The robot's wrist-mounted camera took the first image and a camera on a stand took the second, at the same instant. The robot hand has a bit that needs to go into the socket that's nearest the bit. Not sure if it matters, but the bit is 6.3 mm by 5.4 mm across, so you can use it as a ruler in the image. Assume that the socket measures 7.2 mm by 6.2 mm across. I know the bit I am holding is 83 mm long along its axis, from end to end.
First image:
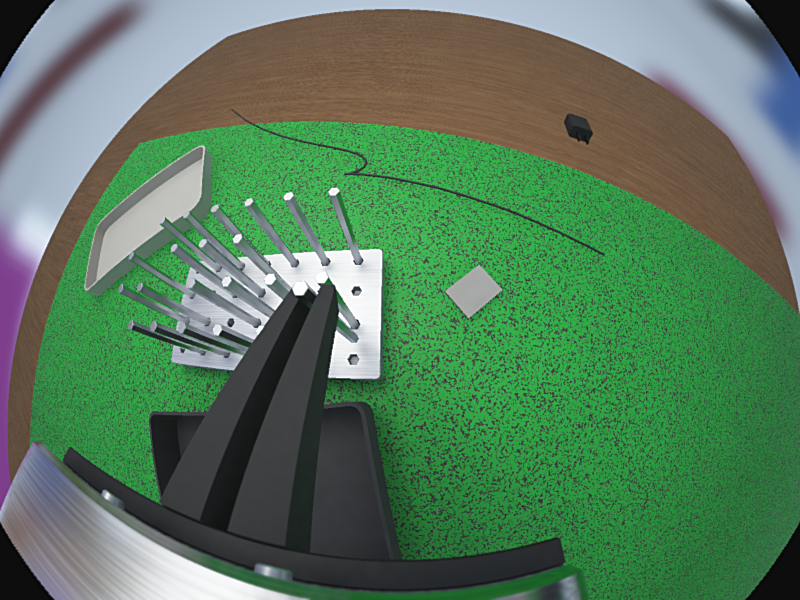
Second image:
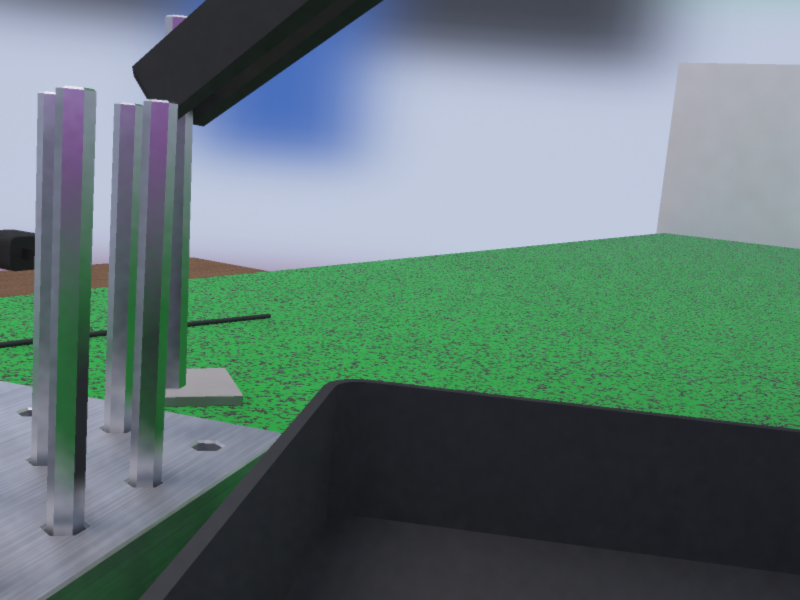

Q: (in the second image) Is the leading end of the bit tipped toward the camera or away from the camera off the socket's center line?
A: away
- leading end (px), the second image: [172, 386]
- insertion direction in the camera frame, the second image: [-0.09, 0.98, 0.16]
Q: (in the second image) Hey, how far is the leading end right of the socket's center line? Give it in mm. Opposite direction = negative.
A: -8.5
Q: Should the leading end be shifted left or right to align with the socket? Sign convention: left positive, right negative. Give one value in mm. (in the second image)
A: -8.5
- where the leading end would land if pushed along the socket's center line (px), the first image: [357, 342]
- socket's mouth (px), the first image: [353, 359]
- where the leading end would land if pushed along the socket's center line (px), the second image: [169, 434]
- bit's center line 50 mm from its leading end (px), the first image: [328, 315]
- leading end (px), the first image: [354, 338]
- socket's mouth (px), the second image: [206, 445]
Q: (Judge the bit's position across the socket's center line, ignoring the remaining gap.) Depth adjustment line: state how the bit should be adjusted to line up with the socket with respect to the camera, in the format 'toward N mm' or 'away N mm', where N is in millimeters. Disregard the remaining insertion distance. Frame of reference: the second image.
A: toward 7.8 mm
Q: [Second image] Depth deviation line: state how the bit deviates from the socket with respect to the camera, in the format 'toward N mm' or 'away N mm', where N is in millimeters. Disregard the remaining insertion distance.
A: away 7.8 mm
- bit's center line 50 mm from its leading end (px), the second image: [176, 170]
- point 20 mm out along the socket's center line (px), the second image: [211, 360]
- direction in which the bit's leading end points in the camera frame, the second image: [-0.07, 0.98, 0.20]
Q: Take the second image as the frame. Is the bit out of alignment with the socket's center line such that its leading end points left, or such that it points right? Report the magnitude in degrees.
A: right, 1°
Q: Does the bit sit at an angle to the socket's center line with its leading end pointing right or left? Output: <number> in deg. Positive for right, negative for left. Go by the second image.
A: 1
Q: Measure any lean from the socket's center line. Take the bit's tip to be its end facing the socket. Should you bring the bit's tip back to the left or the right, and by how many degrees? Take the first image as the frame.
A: The left, 2°
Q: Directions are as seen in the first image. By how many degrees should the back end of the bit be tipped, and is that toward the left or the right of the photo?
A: 2°, toward the right.
